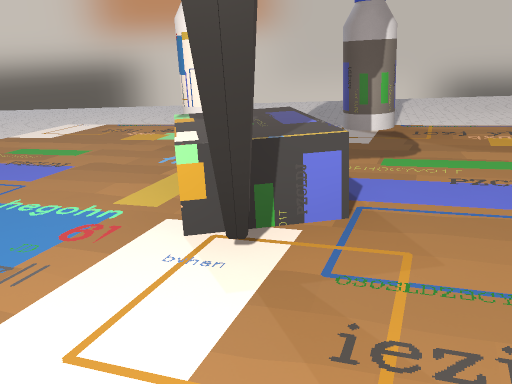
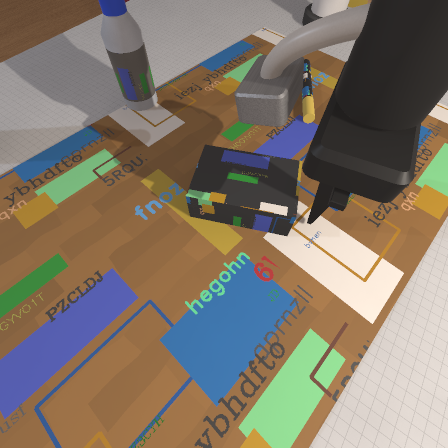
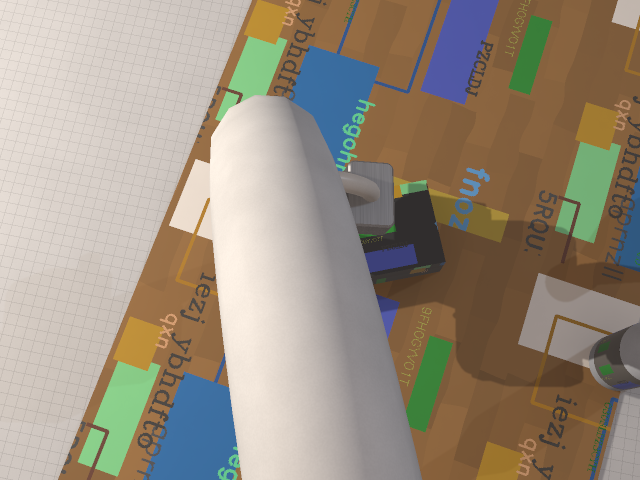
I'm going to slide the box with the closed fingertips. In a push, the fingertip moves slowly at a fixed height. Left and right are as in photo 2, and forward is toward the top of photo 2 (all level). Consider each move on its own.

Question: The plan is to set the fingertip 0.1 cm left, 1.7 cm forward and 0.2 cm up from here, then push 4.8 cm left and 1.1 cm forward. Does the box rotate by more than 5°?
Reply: No.

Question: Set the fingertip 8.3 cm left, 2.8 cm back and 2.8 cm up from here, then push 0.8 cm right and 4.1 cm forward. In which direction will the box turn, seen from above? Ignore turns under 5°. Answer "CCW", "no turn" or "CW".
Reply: no turn

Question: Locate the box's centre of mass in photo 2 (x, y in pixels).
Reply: [245, 189]

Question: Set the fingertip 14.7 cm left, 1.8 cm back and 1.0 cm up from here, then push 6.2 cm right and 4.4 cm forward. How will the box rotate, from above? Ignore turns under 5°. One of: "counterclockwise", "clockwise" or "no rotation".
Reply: clockwise

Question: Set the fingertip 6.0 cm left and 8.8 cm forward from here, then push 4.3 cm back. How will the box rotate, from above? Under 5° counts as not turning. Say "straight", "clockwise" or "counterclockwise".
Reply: clockwise

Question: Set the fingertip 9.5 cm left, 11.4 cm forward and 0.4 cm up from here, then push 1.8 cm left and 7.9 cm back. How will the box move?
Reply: It slides, and turns counterclockwise by about 35° (seen from above).

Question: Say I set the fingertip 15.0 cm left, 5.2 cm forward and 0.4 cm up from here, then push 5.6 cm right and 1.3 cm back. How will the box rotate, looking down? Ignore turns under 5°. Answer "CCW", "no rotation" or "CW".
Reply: no rotation

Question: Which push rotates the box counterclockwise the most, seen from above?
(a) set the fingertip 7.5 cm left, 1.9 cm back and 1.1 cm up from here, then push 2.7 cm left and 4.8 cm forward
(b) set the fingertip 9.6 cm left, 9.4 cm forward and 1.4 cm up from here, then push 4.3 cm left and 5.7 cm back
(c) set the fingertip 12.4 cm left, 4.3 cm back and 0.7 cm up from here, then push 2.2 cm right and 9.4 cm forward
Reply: (b)

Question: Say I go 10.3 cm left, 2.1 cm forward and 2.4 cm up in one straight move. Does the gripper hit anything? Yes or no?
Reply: Yes

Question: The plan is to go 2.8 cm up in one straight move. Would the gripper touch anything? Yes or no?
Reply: No

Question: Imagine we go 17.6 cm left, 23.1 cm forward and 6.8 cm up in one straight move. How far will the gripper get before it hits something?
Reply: About 1.9 cm
